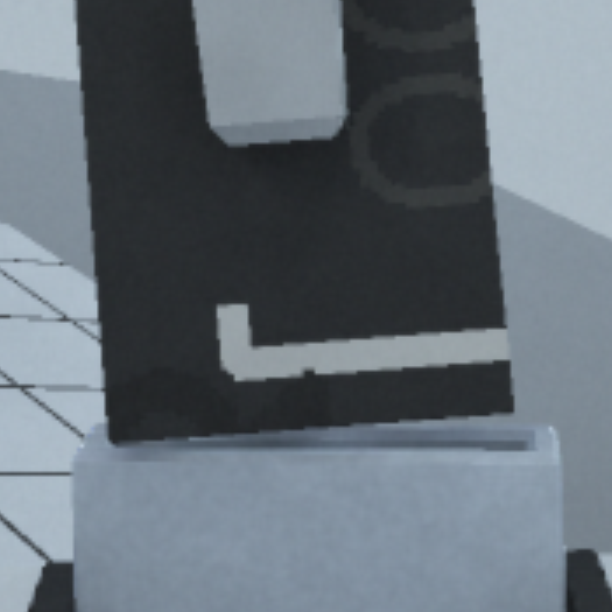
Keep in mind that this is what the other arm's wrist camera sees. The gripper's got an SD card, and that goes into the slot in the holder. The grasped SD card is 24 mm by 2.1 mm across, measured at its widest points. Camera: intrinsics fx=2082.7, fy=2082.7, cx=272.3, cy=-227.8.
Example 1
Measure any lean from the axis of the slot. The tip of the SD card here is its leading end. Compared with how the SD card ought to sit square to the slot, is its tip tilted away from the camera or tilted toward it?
Toward it
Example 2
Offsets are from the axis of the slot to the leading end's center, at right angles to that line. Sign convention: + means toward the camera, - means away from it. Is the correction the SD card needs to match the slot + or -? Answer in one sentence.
The correction is -.
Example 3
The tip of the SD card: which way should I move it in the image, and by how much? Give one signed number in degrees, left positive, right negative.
4°
